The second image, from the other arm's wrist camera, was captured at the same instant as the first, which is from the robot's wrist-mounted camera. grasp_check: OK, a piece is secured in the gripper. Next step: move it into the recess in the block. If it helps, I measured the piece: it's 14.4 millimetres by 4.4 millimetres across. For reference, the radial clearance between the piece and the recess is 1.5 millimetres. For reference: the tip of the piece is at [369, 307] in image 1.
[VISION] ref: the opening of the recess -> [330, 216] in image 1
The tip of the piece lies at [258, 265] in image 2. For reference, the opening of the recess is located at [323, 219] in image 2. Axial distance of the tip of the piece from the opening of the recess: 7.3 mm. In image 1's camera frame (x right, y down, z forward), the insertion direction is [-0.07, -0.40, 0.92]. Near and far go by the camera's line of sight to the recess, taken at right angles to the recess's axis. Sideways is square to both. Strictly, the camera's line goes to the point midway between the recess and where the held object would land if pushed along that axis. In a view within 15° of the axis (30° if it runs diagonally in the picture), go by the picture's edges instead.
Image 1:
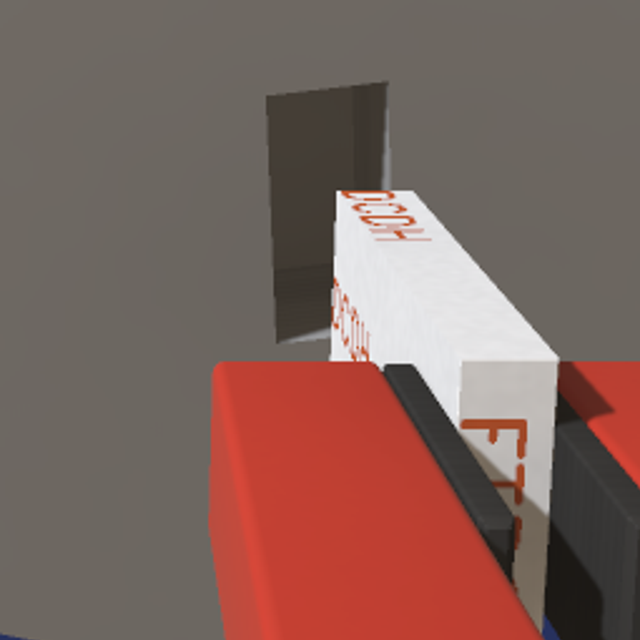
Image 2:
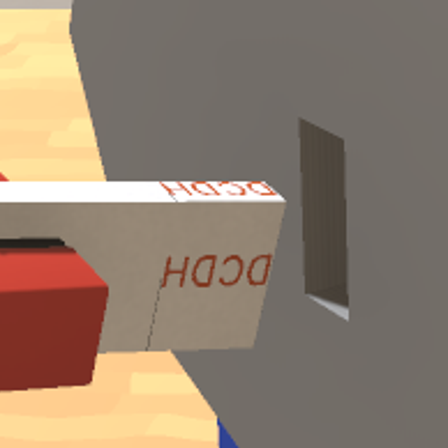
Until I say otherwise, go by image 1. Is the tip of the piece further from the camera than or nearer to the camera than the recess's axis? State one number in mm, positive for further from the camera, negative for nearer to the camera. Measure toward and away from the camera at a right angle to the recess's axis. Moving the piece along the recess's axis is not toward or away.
+2

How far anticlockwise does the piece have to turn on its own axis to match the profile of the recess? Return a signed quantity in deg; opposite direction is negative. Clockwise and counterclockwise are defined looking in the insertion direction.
+6

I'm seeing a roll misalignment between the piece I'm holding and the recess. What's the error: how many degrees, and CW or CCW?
6° CW

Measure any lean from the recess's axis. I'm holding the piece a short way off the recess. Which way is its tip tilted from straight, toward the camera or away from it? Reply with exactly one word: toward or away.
away

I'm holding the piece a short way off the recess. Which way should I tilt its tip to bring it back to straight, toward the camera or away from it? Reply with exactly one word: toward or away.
toward
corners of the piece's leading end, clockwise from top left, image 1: [336, 190], [411, 190], [401, 422], [327, 422]
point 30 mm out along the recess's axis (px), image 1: [476, 501]
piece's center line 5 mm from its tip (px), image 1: [387, 335]
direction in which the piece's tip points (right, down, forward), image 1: [0.00, -0.19, 0.98]
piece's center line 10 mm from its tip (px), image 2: [159, 266]
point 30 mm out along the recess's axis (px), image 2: [25, 300]
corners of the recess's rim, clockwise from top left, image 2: [298, 117], [344, 139], [348, 321], [304, 294]
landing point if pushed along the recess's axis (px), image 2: [327, 246]
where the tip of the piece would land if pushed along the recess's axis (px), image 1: [339, 249]

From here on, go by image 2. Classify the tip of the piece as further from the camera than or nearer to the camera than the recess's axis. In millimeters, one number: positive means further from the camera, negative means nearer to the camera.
+1
